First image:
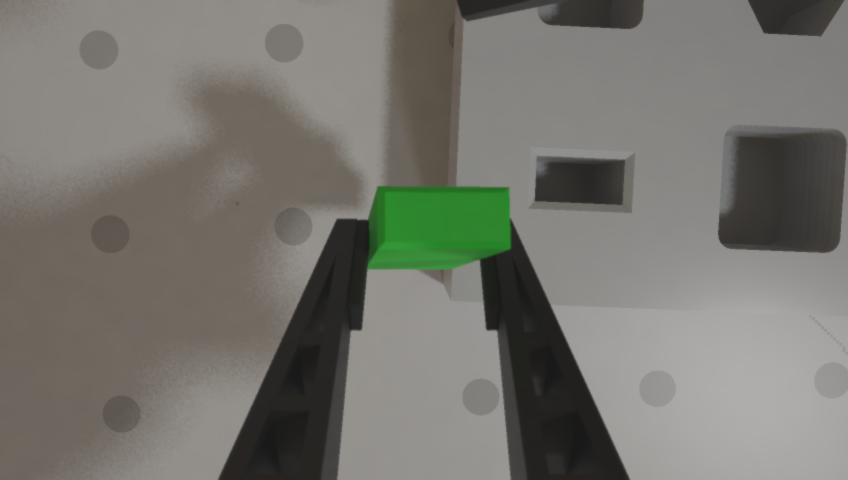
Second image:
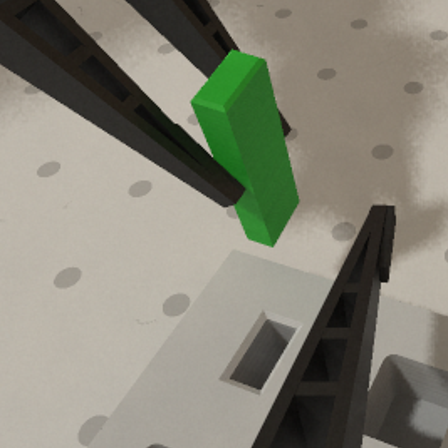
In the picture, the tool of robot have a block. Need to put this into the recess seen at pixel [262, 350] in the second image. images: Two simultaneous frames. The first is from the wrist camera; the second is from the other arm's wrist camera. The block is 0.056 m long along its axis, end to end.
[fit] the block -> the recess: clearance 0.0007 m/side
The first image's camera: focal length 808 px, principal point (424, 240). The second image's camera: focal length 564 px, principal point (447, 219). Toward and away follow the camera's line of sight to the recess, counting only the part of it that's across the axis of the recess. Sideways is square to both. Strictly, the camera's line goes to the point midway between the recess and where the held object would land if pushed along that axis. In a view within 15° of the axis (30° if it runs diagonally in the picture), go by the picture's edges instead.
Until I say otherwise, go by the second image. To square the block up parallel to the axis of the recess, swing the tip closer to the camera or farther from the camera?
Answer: Closer

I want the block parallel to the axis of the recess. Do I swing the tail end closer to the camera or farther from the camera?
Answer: Farther

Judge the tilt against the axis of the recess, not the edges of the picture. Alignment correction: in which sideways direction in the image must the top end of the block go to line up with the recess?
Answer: Left

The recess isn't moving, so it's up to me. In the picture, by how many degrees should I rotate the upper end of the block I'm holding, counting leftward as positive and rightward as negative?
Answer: 2°

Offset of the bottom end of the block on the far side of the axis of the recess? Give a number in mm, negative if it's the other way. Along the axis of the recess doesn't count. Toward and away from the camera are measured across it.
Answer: 32.5

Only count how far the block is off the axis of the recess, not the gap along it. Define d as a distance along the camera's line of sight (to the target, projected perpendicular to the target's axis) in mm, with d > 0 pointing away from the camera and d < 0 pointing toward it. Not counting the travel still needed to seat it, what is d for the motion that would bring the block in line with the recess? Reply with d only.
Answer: -32.5

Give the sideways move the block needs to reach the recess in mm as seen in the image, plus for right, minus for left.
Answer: -17.4 mm

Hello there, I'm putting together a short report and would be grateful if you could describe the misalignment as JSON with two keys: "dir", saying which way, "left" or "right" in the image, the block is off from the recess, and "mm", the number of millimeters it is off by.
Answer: {"dir": "right", "mm": 17.4}

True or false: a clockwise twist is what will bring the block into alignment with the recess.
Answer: True

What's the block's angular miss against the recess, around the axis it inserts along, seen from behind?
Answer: 3 degrees counterclockwise

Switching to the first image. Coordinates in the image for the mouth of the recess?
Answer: (581, 180)

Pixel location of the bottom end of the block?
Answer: (408, 249)

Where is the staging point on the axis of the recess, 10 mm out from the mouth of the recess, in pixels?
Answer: (593, 179)

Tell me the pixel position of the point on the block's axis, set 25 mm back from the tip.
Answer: (420, 238)

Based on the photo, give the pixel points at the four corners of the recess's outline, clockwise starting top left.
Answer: (538, 155), (627, 159), (624, 205), (535, 201)

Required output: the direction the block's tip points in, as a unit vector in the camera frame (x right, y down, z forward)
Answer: [-0.10, 0.08, 0.99]

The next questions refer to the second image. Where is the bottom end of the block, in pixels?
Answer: (274, 221)

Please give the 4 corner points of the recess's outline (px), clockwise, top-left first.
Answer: (265, 315), (295, 326), (259, 388), (227, 376)

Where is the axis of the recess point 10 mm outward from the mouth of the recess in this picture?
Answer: (250, 332)

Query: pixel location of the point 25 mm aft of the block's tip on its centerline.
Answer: (257, 168)

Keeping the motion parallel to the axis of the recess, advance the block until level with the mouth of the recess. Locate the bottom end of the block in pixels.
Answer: (280, 235)

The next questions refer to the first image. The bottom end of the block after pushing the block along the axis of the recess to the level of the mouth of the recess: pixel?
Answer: (407, 247)

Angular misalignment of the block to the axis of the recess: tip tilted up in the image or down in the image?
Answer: Down

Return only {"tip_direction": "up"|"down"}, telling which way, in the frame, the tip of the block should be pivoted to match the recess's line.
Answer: {"tip_direction": "up"}
